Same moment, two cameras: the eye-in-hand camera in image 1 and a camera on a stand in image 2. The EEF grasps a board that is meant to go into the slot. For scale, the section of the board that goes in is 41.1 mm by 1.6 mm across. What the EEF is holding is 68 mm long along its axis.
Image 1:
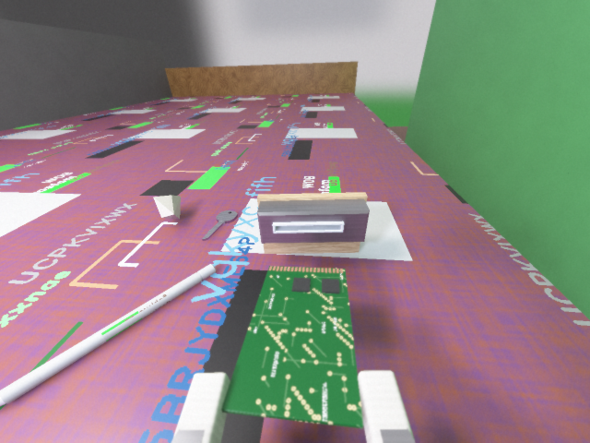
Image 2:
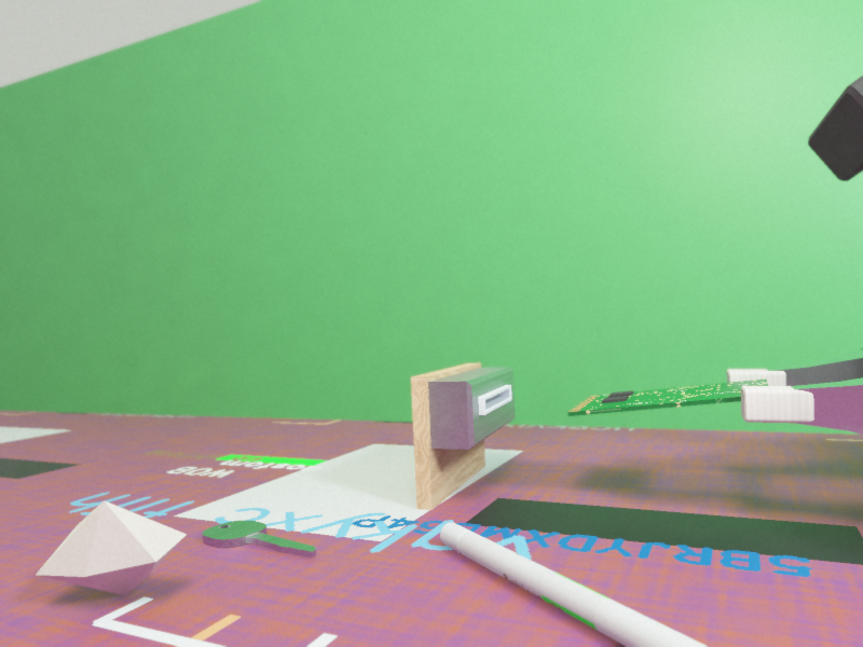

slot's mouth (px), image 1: (308, 228)

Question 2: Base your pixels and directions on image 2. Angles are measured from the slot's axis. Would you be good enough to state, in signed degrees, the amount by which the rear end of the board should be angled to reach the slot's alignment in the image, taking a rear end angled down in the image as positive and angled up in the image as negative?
+5°

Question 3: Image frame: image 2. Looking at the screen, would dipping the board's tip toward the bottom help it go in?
No

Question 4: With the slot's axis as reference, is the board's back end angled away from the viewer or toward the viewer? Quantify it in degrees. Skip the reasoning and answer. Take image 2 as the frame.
toward, 6°

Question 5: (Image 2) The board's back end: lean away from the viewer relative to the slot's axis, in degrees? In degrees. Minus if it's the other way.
-6
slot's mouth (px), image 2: (499, 399)
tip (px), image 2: (580, 405)
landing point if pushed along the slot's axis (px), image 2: (498, 405)

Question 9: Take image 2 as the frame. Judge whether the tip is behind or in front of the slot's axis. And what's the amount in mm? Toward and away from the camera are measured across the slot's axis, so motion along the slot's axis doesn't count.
in front, 1.8 mm

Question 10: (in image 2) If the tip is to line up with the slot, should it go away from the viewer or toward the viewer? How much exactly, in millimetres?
away, 1.8 mm
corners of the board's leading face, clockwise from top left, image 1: (269, 265), (344, 268), (344, 270), (270, 268)
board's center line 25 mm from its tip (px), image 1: (302, 303)
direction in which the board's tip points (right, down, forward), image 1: [0.11, -0.46, 0.88]
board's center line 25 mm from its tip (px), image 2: (643, 399)

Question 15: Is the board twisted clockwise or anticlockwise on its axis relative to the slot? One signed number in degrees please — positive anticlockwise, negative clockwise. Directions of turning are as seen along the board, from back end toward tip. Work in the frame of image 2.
1
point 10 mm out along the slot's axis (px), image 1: (308, 237)
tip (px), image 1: (306, 268)
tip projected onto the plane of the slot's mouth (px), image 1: (305, 231)
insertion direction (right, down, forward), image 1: [0.01, -0.55, 0.84]
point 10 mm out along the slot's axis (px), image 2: (522, 399)

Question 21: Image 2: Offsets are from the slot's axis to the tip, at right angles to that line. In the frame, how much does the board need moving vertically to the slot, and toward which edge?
2.7 mm, toward the top edge

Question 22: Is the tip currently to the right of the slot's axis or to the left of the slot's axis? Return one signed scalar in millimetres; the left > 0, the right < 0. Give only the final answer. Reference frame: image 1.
2.2

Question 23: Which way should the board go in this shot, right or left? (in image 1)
It should go right.
